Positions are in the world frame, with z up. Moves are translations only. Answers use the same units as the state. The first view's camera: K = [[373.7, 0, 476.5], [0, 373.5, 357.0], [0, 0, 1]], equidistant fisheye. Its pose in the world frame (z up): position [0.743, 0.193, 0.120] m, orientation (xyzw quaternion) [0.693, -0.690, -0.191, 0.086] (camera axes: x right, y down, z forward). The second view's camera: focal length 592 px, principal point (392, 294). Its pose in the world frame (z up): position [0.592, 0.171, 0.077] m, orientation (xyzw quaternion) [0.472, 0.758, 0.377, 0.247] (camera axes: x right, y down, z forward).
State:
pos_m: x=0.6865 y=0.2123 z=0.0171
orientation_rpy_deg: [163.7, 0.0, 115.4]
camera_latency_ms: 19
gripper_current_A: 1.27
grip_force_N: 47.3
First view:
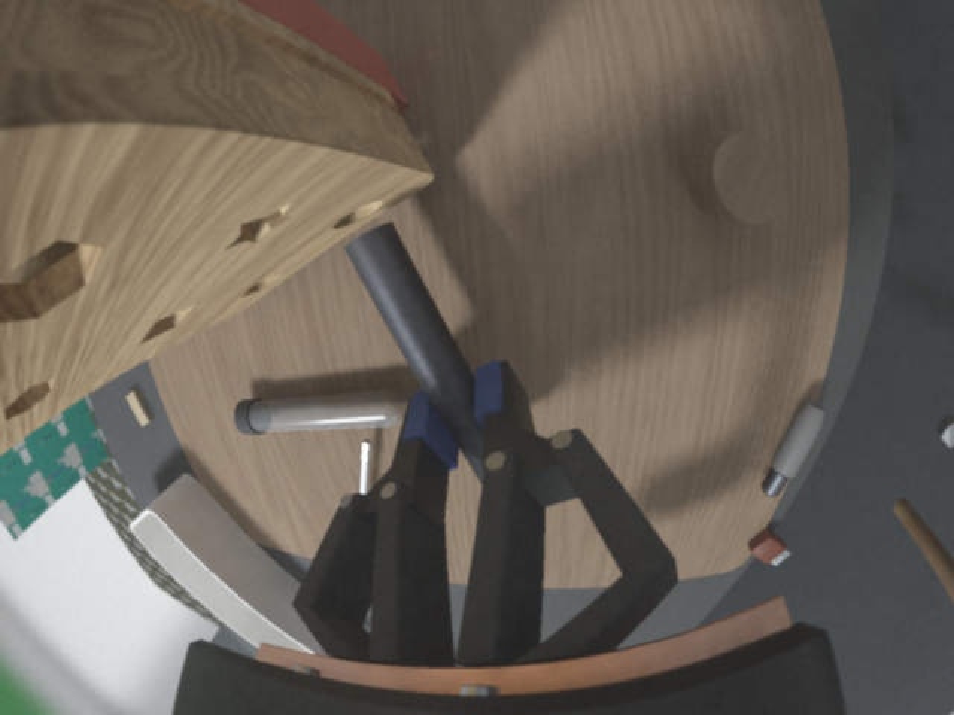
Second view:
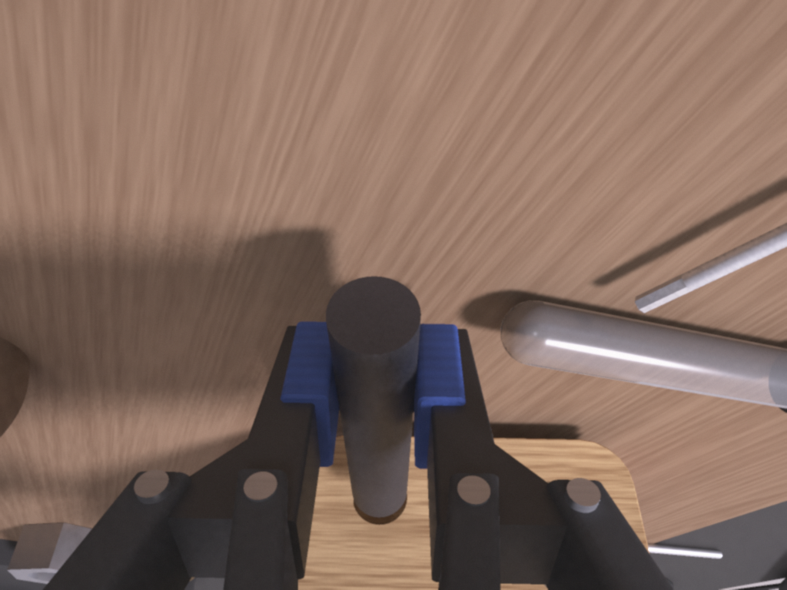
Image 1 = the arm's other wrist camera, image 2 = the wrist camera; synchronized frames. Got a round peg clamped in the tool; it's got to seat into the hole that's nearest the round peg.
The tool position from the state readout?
x=0.6865 y=0.2123 z=0.0171
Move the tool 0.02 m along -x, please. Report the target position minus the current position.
x=-0.0200 y=0.0000 z=0.0000
